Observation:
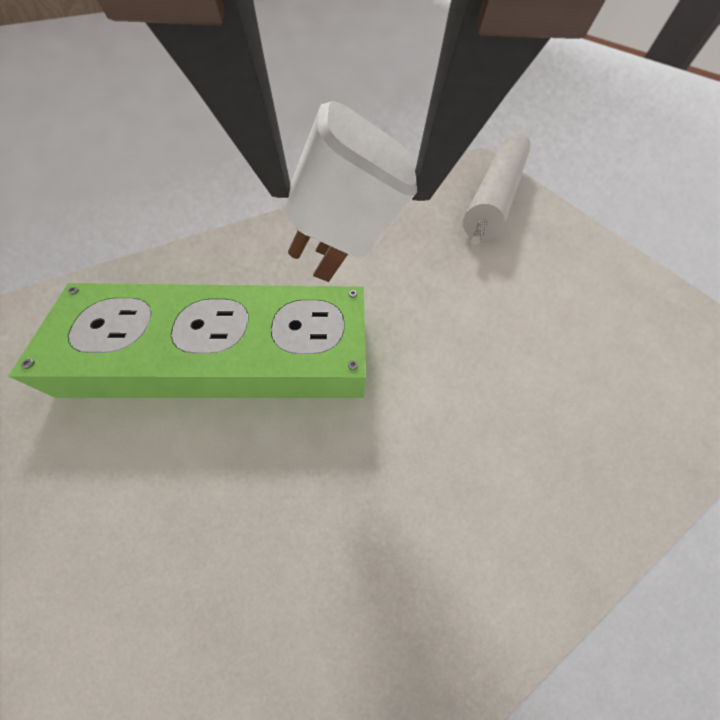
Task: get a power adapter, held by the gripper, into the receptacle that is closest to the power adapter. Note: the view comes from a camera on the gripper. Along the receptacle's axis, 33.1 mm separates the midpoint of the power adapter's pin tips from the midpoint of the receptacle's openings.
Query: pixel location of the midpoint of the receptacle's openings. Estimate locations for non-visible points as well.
(308, 325)
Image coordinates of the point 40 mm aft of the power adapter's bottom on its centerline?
(364, 162)
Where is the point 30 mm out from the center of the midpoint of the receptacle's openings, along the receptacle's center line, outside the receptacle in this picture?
(298, 276)
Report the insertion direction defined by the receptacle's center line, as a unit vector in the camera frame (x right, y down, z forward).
[-0.03, 0.50, 0.87]
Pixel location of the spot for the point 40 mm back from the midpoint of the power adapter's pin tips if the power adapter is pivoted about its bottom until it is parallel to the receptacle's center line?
(290, 137)
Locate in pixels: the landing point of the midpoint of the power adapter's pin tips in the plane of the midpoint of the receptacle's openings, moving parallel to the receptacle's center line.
(317, 316)
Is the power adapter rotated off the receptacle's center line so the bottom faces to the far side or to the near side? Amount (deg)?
Far side, 8°
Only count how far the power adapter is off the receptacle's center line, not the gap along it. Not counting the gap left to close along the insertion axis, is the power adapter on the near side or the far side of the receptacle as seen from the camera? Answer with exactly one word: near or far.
far
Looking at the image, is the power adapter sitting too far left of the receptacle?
No
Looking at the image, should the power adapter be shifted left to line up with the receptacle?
Yes
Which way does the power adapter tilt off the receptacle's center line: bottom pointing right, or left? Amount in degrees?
Left, 28°
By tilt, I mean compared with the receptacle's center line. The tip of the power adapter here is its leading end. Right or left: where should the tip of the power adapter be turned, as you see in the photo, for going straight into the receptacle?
right
